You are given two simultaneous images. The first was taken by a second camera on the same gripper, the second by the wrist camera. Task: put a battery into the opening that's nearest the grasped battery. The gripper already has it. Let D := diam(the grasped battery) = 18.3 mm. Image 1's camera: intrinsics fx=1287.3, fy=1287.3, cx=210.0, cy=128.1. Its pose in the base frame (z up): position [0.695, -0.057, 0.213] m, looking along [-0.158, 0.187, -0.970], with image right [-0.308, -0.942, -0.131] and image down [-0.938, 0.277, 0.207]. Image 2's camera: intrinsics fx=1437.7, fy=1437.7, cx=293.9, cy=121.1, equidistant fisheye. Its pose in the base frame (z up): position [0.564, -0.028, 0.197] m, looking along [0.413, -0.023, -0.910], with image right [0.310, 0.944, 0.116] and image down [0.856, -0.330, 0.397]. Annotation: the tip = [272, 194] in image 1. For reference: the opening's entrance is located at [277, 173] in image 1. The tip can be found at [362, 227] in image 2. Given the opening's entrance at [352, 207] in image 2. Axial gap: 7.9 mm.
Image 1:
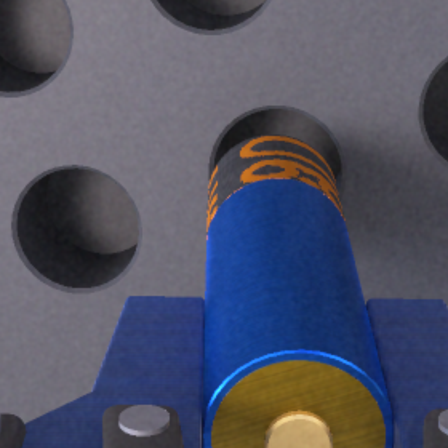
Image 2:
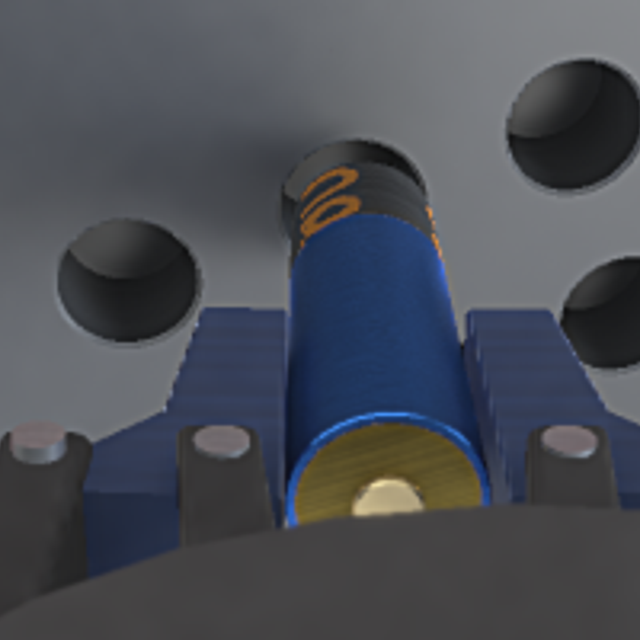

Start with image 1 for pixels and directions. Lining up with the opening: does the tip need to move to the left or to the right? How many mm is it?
0.0 mm
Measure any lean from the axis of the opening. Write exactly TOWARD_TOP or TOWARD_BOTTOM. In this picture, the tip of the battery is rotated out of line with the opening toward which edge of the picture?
TOWARD_TOP
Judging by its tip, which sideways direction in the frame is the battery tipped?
Left
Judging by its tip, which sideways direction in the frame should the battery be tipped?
Right
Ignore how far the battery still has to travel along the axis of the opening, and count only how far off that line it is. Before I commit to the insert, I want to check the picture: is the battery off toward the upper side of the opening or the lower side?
It's off toward the lower side in the picture.
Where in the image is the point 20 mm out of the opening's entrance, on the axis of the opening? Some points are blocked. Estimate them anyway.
[264, 209]
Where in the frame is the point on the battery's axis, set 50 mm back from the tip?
[290, 362]
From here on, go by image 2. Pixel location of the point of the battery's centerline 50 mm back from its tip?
[380, 420]
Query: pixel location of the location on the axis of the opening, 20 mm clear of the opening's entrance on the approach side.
[377, 281]
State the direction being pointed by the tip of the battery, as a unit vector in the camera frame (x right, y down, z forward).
[0.01, -0.31, 0.95]
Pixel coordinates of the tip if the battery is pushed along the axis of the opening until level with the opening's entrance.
[352, 200]
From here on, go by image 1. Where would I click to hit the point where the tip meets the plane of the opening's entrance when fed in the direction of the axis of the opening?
[276, 180]
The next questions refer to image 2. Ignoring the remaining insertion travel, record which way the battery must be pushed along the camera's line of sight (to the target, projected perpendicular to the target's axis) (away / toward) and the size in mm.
Away, 1.1 mm
